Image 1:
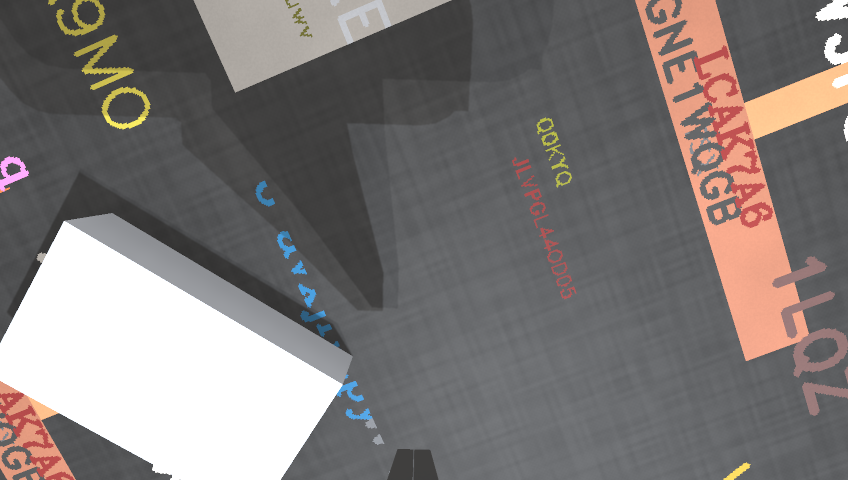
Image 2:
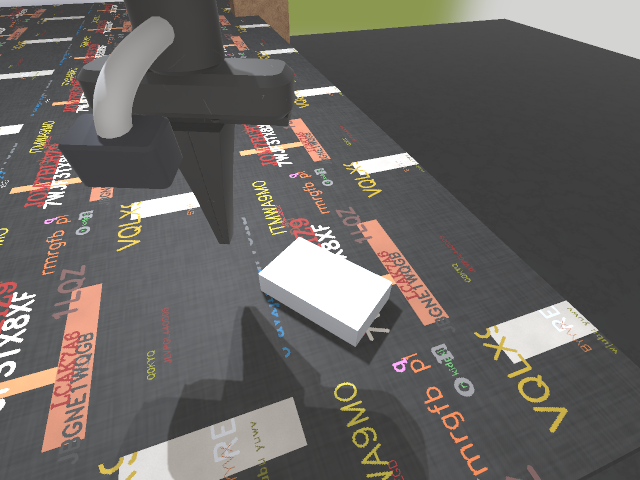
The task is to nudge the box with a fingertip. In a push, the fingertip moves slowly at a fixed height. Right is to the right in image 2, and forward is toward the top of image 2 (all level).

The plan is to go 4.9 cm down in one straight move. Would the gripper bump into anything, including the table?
No
